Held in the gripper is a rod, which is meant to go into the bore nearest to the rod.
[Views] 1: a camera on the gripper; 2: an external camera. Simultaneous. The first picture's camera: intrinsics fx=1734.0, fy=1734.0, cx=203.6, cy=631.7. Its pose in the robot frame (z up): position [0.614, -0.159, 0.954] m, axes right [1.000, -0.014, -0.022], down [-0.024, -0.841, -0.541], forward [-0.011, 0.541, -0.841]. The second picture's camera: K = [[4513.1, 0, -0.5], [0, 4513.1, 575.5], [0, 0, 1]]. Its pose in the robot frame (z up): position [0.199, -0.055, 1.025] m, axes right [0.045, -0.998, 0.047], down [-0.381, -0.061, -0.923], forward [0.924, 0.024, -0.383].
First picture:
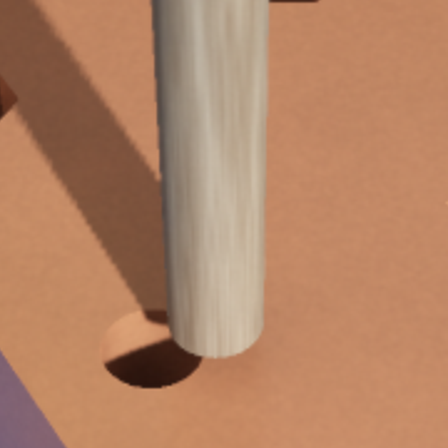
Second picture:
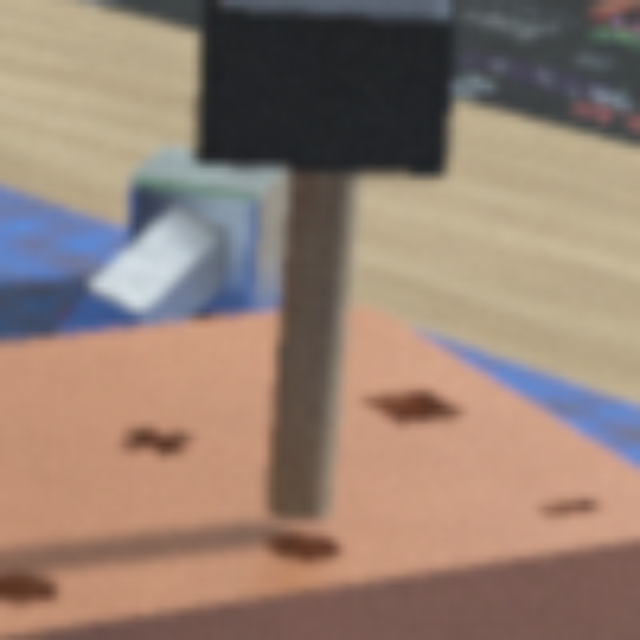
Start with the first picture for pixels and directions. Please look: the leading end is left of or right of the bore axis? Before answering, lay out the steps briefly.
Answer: Leading end at (215, 321), bore at (152, 348)
Gap along the axis ≈ 2.1 mm
Pushed straight in, it lands at (216, 341)
Its miss has a component of 64.0 px right
Scale that way ≈ 13.82 px/mm
Offset = 64.0 / 13.82 = 4.6 mm
Final answer: Right
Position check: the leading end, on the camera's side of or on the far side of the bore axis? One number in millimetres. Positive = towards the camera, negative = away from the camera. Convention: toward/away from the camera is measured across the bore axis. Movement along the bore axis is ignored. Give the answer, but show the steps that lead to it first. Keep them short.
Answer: The first picture: leading end at (215, 321), bore at (152, 348)
The second picture: leading end at (298, 509), bore at (302, 547)
Let g be the gap along the axis, d the offset away from the first picture's camera, and s the offset to the right in the first picture
s ≈ 4.6 mm
In the first picture it looks 1.6 mm out along the axis: 0.67 g + 0.74 d - 0.02 s = 1.6
In the second picture it looks 3.7 mm out along the axis: 0.93 g - 0.03 d + 0.37 s = 3.7
Solving: g = 2.2 mm, d = 0.3 mm
Final answer: -0.3
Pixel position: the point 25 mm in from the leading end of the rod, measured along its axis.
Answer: (210, 30)
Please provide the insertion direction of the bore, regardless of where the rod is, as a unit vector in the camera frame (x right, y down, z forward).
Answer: [0.02, 0.54, 0.84]
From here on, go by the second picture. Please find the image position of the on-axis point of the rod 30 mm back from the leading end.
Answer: (322, 218)
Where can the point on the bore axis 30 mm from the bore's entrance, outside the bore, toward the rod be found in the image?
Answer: (325, 255)
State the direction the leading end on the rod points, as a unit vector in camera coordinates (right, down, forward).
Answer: [-0.05, 0.92, 0.38]
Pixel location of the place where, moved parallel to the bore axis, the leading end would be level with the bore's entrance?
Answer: (297, 529)
